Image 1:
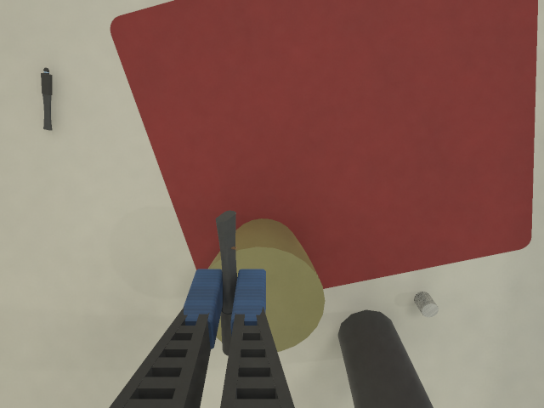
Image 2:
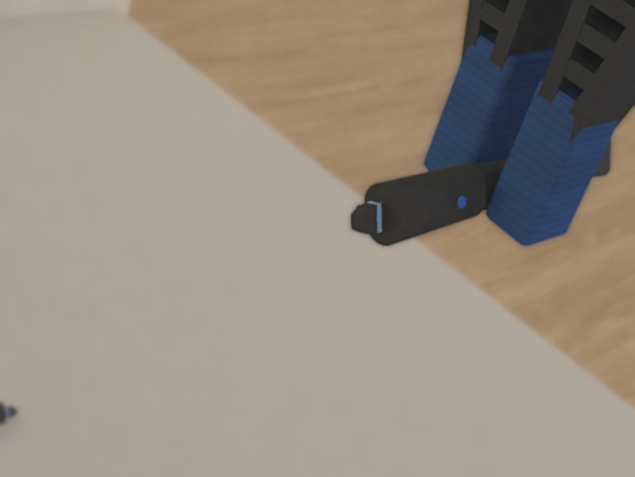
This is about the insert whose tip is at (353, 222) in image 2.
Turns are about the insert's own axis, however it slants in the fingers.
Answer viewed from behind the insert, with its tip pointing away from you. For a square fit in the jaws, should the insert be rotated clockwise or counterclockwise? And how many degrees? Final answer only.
25° counterclockwise
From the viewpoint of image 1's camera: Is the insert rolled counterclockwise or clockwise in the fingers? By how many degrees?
25° clockwise
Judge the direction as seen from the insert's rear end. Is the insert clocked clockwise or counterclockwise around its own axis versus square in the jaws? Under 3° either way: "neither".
clockwise
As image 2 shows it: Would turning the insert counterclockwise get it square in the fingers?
no
